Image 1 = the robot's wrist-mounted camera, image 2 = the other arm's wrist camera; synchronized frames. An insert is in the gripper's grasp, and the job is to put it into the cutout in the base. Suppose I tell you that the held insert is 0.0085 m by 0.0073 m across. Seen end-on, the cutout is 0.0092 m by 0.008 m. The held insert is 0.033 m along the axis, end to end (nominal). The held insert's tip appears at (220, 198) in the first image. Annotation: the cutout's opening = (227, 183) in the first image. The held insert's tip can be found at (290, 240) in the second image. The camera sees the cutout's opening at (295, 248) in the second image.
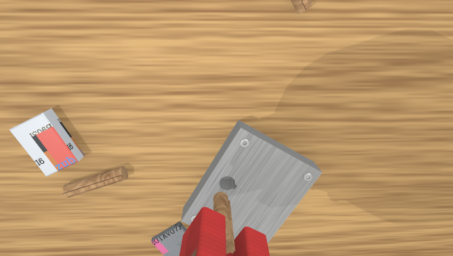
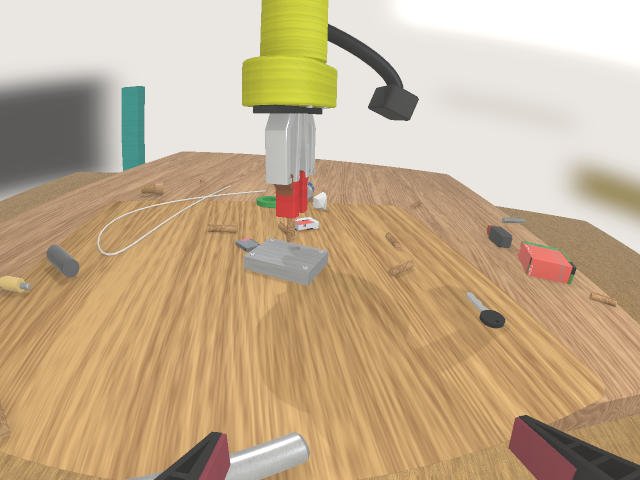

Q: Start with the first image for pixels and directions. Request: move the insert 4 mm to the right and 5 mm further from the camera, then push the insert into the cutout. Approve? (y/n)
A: No. That move goes the wrong way. Shift the insert 4 mm to the right and 5 mm nearer to the camera. Then push it straight in.

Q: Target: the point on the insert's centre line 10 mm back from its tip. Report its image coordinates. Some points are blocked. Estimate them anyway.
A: (221, 210)

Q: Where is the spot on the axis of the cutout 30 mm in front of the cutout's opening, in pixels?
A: (230, 221)

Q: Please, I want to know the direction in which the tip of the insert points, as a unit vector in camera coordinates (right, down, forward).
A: [-0.04, -0.33, 0.94]

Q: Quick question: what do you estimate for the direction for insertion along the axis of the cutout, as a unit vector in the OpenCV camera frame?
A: [-0.04, -0.33, 0.94]

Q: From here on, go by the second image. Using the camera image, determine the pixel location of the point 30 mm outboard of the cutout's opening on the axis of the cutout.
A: (297, 217)

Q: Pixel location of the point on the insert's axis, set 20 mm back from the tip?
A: (291, 220)

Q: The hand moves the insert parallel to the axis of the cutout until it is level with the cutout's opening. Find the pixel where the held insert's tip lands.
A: (290, 246)

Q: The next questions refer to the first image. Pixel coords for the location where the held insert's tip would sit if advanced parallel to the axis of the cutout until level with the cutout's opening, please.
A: (220, 191)
